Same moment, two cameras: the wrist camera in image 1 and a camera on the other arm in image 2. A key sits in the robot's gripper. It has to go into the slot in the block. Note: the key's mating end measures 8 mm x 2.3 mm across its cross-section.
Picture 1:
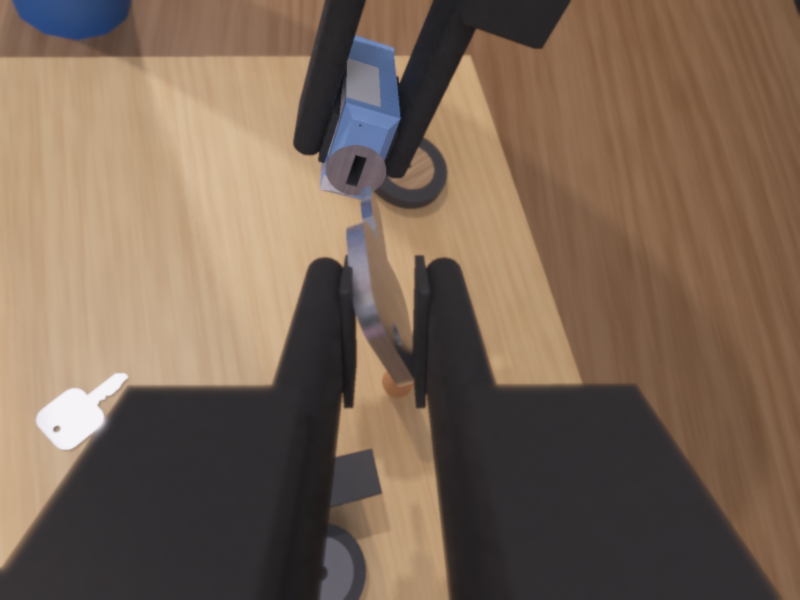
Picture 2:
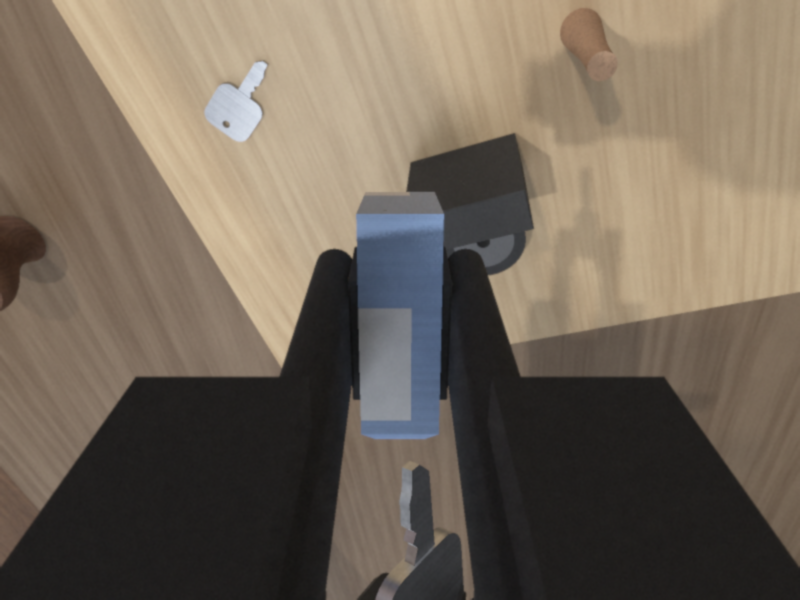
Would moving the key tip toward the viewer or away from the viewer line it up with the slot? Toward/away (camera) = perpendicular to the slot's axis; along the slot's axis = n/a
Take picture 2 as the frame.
Away

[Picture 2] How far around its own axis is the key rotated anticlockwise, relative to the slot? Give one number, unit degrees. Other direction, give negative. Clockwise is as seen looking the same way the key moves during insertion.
38.2

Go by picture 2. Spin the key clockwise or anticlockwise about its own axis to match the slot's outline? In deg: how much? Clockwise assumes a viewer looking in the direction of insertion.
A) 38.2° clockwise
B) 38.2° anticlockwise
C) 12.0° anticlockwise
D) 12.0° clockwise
A

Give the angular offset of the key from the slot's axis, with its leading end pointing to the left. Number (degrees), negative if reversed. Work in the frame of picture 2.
4.6

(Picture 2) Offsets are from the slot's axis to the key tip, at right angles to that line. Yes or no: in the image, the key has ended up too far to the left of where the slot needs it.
No

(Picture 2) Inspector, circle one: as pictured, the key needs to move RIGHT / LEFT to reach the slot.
Left

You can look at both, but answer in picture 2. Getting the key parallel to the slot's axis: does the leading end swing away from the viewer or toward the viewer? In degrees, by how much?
0.1° away

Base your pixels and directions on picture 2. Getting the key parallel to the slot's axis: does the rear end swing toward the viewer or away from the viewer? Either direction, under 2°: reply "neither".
neither

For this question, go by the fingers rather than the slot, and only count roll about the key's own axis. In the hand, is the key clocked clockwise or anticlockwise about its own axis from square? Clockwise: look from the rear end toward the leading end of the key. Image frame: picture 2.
Anticlockwise
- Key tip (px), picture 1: (367, 191)
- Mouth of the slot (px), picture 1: (356, 171)
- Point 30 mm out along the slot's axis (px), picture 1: (355, 260)
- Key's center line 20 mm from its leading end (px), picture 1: (376, 256)
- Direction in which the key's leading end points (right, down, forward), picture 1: [-0.12, -0.75, 0.65]
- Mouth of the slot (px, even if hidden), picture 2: (401, 402)
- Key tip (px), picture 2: (410, 465)
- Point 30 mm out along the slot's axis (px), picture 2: (401, 537)
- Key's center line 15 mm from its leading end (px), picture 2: (416, 533)
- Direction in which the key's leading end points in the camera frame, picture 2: [-0.08, -0.95, -0.31]
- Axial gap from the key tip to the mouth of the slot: 11.3 mm
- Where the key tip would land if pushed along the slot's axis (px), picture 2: (411, 411)
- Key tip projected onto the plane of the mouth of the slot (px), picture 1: (366, 161)
